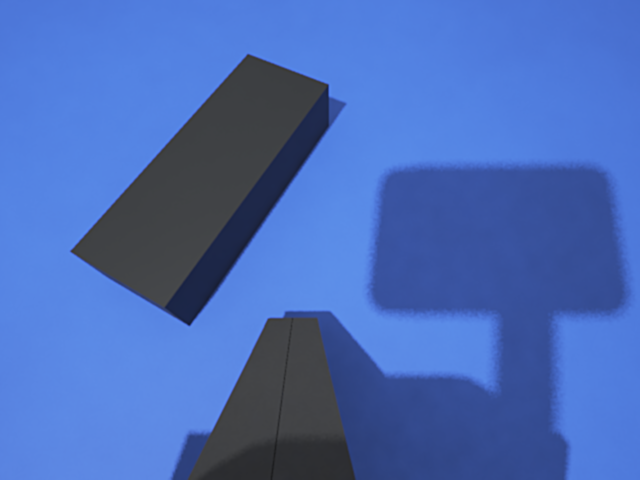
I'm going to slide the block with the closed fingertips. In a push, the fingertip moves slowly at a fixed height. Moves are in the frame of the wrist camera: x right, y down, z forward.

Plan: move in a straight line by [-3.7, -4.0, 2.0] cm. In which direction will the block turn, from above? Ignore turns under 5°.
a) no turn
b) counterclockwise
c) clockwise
c

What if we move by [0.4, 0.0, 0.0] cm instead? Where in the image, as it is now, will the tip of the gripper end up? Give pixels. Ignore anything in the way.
[307, 323]
